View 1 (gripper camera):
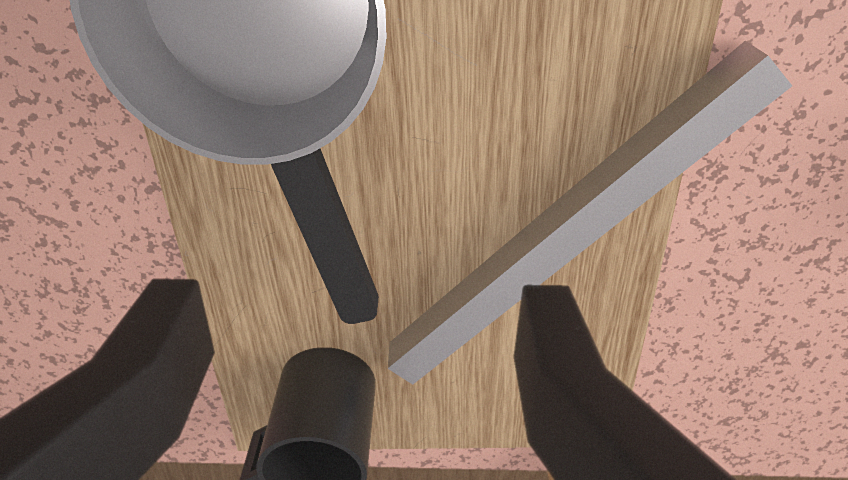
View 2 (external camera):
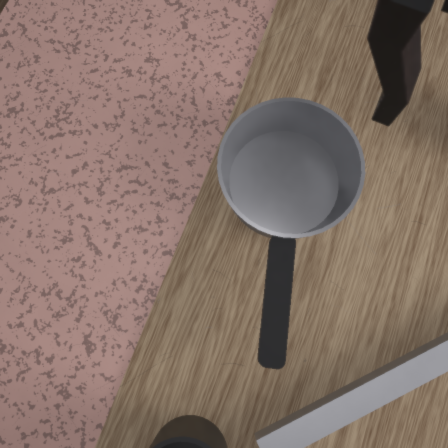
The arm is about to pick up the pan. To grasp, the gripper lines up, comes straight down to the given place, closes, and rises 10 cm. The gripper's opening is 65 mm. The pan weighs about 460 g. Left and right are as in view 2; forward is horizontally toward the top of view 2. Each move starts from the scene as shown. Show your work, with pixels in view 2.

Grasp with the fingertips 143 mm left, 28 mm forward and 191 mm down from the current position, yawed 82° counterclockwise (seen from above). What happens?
Open fingertips: (175, 220) and (212, 162)
Their height above the table: 26 mm
Way in: a finger hits the pan at (221, 158).
Answer: A finger hits the pan on the way in.

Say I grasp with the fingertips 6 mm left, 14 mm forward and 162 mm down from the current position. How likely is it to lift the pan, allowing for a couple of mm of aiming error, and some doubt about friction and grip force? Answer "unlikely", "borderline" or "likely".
Open fingertips: (315, 181) and (387, 210)
Their height above the table: 55 mm
Way in: clear.
Between the pads: nothing. They close 3 mm short of it.
Answer: unlikely
